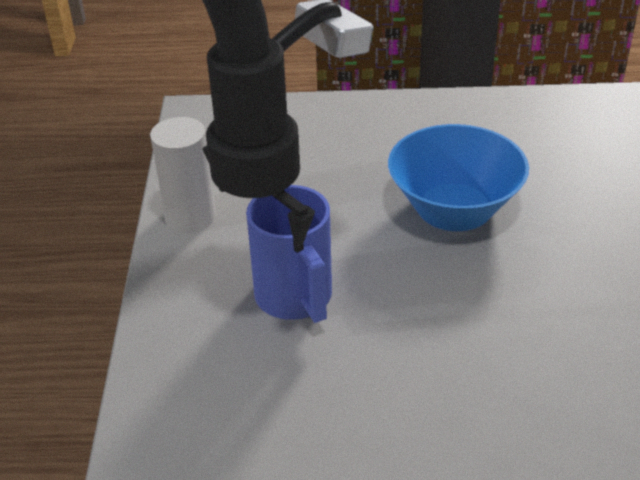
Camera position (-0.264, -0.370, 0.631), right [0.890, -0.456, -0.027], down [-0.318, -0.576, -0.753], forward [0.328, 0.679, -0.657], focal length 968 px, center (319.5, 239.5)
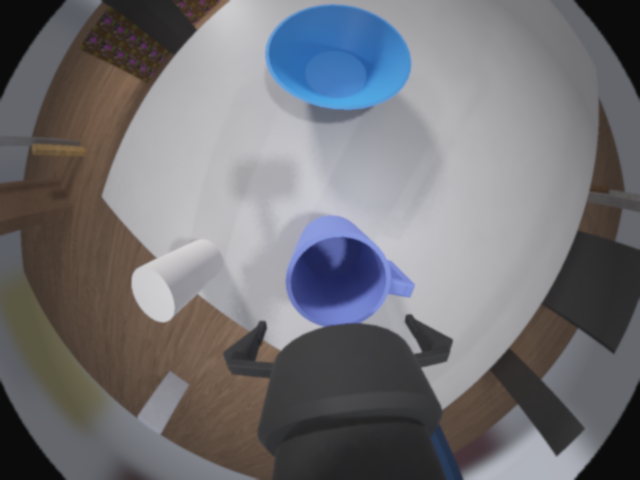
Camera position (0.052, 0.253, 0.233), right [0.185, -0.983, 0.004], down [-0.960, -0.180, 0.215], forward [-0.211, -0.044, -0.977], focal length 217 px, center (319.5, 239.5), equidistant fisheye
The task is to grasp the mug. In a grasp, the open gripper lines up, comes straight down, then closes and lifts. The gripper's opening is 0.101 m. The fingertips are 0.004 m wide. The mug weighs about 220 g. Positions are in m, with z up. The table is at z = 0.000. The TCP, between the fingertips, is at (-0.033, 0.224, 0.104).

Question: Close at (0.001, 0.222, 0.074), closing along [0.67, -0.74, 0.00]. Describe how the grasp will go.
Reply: It's held firmly, and lifts cleanly.
